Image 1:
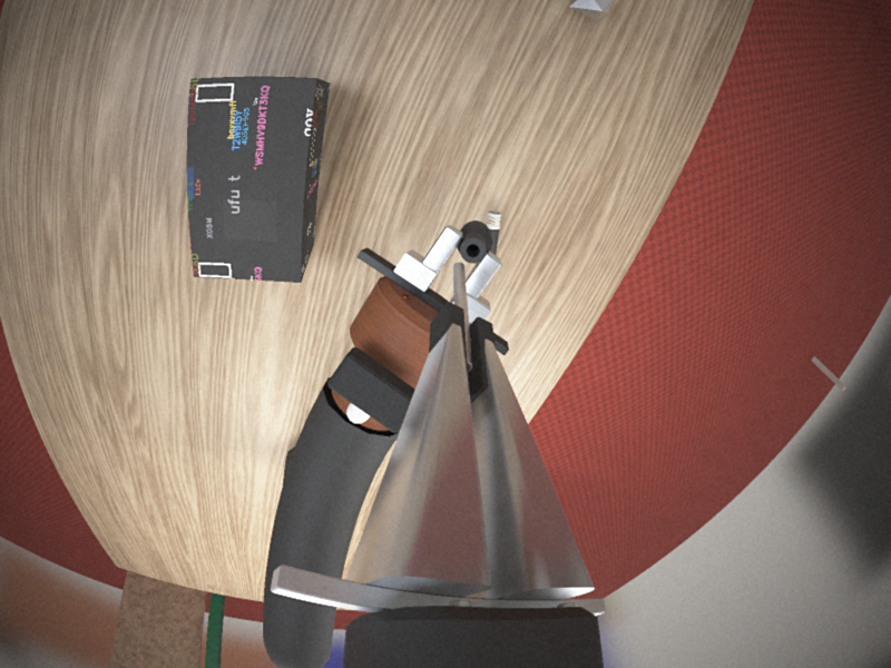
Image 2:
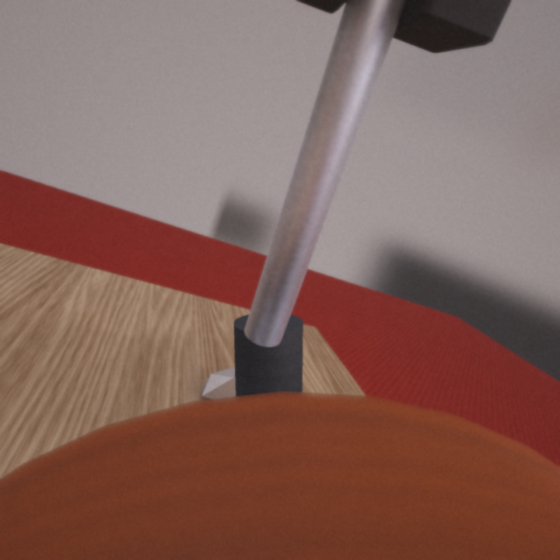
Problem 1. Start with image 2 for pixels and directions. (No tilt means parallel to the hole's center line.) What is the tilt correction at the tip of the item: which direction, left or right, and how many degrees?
Right, 16°

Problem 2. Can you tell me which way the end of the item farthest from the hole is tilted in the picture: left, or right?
Right

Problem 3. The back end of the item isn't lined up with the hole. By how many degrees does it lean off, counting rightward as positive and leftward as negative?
+16°

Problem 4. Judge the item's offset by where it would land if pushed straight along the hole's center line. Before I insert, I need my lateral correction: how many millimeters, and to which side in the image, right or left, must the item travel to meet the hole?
1.1 mm, right

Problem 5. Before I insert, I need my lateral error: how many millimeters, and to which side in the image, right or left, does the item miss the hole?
1.1 mm, left

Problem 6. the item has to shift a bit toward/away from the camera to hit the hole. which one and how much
away, 12.1 mm

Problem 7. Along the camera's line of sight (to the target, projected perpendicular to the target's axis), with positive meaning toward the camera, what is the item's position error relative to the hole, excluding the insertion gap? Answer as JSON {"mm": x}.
{"mm": 12.1}

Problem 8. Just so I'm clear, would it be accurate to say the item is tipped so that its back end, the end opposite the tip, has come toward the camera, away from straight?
Yes
